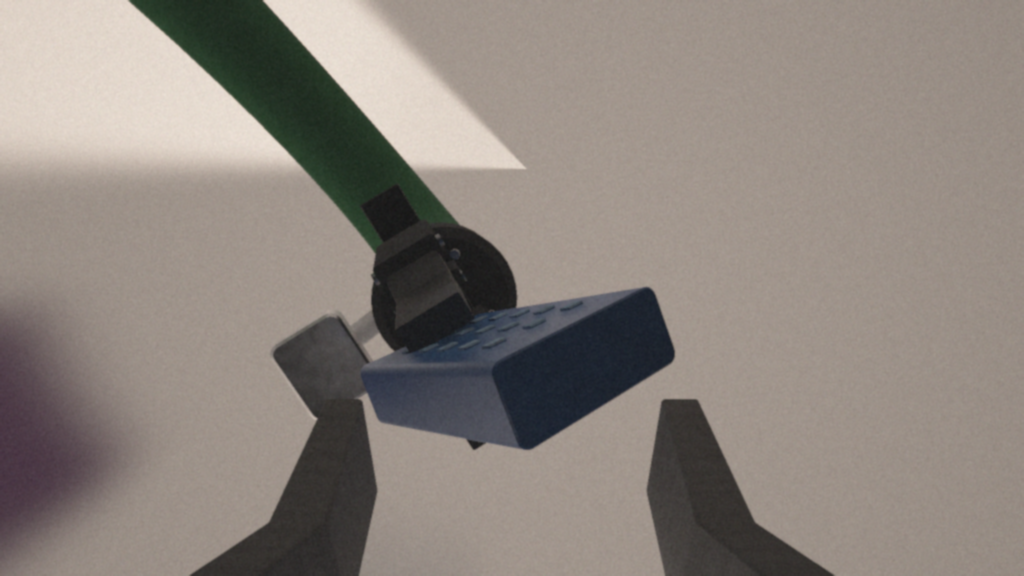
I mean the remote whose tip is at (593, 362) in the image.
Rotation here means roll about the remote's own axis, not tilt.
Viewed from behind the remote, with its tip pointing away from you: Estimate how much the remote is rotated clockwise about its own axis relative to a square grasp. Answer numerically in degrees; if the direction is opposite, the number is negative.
-12

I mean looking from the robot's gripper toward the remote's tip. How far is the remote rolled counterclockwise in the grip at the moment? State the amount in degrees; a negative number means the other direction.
12

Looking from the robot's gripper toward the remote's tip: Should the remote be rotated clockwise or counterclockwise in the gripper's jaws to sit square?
clockwise

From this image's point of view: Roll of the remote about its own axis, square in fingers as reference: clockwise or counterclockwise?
clockwise
